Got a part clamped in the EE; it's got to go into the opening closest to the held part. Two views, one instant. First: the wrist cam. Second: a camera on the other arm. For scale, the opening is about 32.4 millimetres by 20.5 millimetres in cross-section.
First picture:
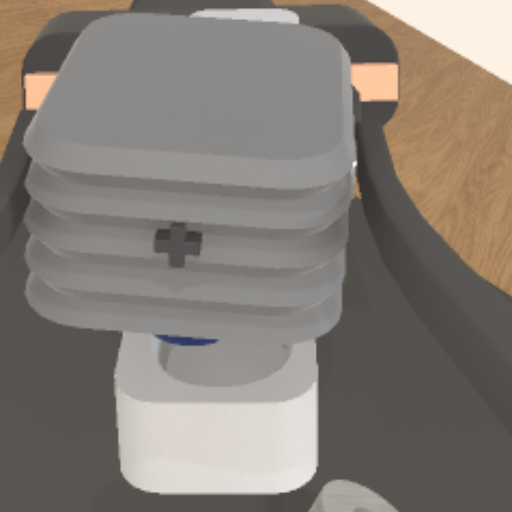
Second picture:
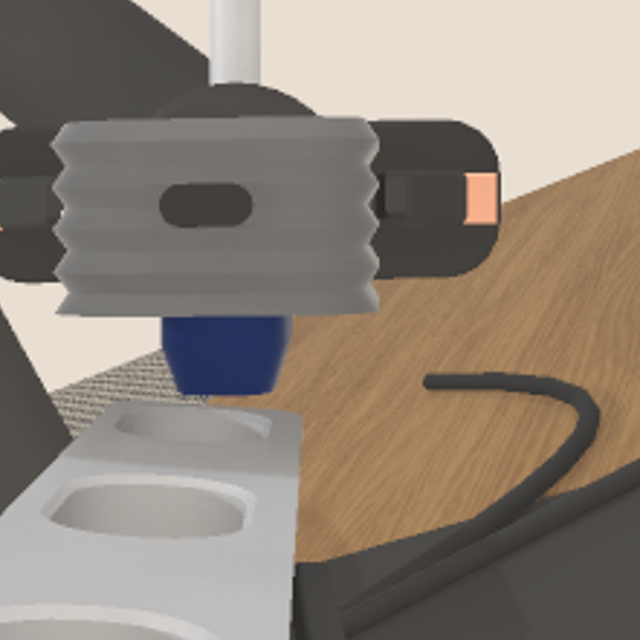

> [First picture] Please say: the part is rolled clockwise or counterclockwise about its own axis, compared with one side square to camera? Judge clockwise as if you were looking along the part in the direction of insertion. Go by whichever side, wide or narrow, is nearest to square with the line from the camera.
clockwise
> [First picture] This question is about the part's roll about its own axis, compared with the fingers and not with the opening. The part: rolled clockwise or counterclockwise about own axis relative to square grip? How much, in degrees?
5° clockwise
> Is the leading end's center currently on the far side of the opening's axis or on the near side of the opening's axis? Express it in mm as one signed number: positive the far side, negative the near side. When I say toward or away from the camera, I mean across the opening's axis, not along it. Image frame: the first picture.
-3
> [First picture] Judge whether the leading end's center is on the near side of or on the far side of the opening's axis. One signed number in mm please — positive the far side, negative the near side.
-3
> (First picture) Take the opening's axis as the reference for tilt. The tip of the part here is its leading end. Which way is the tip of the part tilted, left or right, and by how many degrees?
Left, 4 degrees
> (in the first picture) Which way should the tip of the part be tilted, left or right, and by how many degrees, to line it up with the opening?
Right, 4 degrees
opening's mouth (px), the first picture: (223, 318)
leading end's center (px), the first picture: (193, 300)
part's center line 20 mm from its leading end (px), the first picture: (197, 188)
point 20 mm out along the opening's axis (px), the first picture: (219, 209)
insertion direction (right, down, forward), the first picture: [0.03, 0.95, 0.31]
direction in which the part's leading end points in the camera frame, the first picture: [-0.04, 0.95, 0.32]
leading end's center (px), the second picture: (228, 387)
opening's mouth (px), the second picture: (194, 423)
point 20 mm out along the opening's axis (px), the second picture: (202, 289)
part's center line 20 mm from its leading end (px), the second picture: (226, 254)
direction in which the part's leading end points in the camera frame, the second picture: [0.01, 0.99, 0.10]
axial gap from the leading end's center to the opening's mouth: 5 mm
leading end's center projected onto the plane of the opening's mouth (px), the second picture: (226, 422)
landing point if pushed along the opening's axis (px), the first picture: (194, 329)
